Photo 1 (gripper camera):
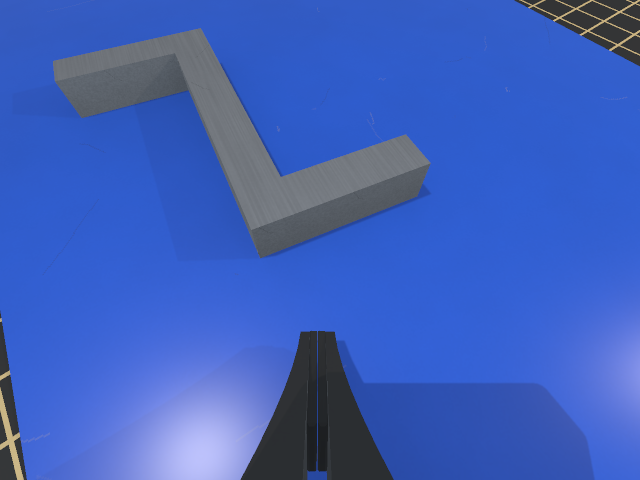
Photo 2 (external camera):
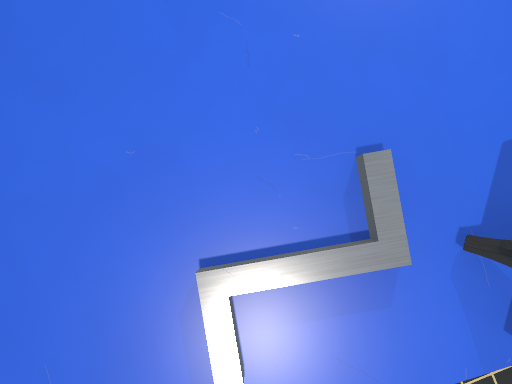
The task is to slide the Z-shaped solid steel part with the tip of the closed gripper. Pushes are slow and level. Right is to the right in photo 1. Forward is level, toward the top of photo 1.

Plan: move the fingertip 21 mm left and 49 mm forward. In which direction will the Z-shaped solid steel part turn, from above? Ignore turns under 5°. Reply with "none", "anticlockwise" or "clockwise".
none

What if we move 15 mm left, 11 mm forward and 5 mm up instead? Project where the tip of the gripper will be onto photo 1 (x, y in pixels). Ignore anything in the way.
(261, 305)
